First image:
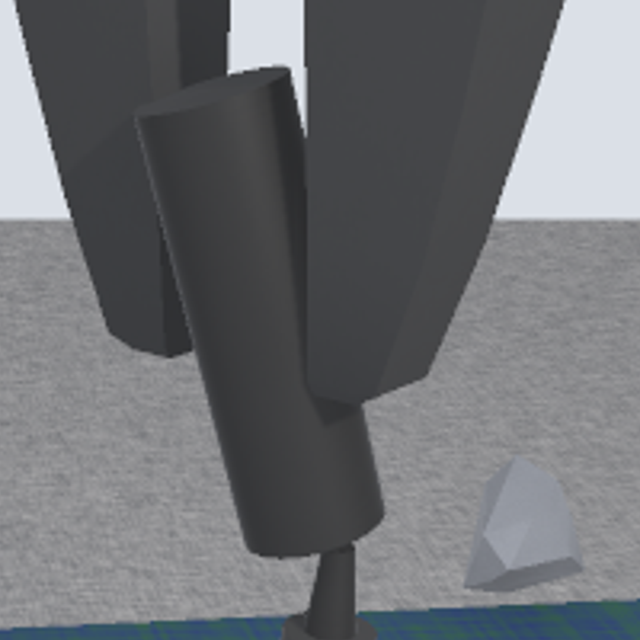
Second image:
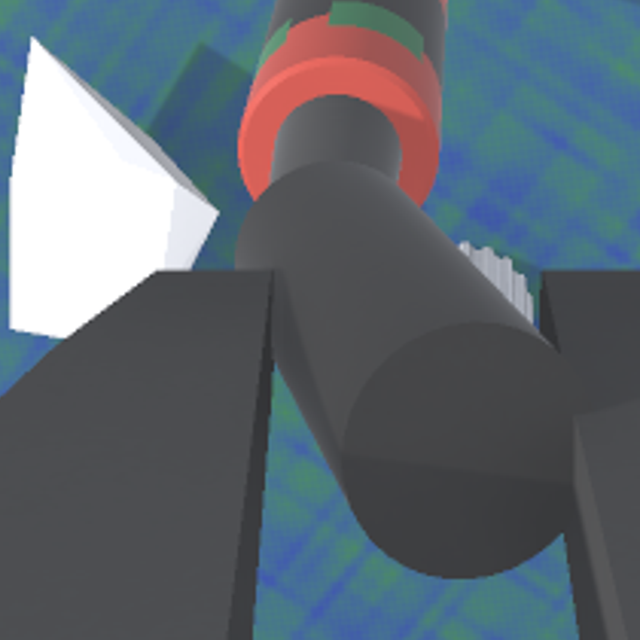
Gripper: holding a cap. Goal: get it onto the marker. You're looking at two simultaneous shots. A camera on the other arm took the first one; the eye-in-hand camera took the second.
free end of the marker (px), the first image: (338, 546)
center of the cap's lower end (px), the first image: (315, 528)
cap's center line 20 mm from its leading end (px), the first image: (272, 349)
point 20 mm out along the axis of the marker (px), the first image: (358, 366)
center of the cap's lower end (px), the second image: (330, 256)
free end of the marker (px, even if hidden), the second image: (317, 276)
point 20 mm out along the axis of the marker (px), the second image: (297, 400)
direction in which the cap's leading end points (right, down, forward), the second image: [-0.20, -0.07, 0.98]
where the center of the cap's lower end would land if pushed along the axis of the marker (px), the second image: (332, 242)
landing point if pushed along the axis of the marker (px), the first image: (312, 550)
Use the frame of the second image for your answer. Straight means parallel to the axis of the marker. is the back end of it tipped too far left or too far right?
right
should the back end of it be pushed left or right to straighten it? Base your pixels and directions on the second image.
left
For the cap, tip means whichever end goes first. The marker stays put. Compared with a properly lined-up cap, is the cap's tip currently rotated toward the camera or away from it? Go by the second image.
The tip is rotated 13.2° away from the camera.
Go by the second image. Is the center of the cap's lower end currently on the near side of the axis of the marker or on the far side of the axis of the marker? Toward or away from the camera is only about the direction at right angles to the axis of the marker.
near side
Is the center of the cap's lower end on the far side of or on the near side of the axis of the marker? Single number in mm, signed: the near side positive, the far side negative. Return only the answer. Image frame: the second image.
+3
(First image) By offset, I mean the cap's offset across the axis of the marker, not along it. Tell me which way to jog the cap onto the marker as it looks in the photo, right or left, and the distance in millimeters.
Right, 3 millimeters
